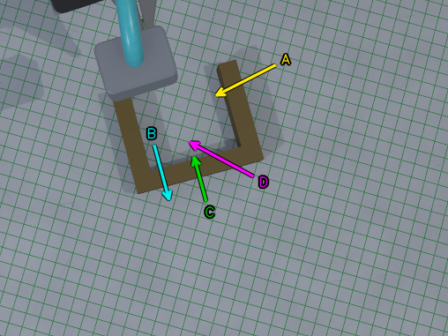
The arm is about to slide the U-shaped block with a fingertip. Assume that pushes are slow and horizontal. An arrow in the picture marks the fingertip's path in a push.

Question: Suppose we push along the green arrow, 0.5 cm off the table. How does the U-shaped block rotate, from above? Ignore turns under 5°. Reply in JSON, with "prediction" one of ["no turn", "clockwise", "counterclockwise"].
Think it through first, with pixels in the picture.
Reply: The push goes from [205, 200] to [194, 157].
In the picture, it goes mostly up.
The center of mass is at [190, 140].
The push's line passes through the center of mass.
Pushing up, through the center of mass, slides it with almost no turn.
Answer: {"prediction": "no turn"}
